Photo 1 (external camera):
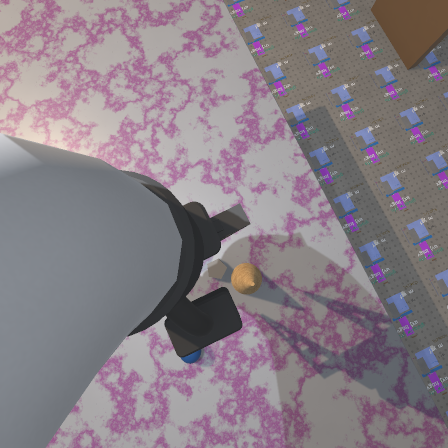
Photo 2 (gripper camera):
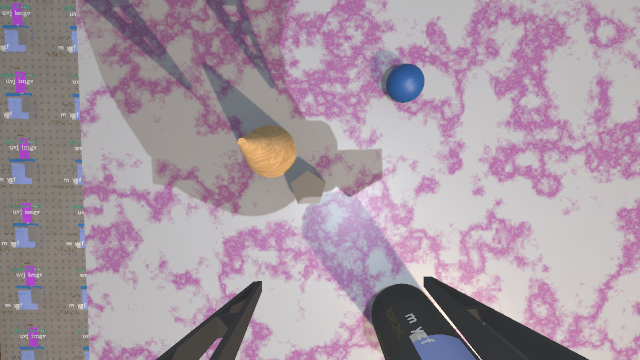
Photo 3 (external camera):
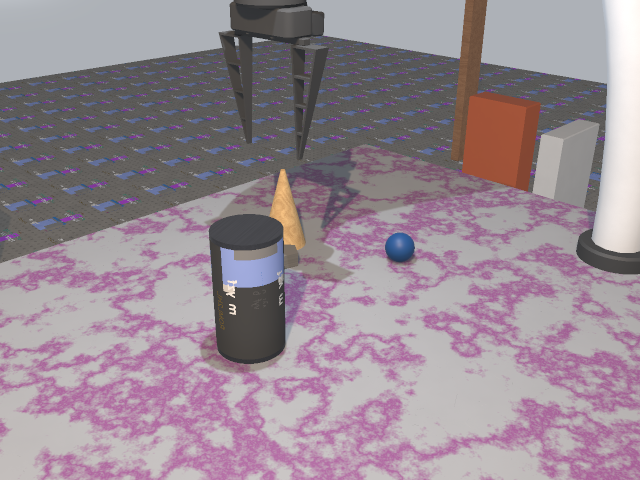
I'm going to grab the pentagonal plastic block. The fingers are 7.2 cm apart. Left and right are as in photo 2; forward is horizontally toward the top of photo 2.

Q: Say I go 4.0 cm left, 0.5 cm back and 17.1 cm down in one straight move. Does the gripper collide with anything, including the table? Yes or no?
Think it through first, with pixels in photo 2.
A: Path of the gripper's tip: (342, 283) to (292, 217)
Height above the table: 15.1 cm to -2.0 cm
After 15.6 cm, a finger hits the table at (328, 221).
Answer: Yes
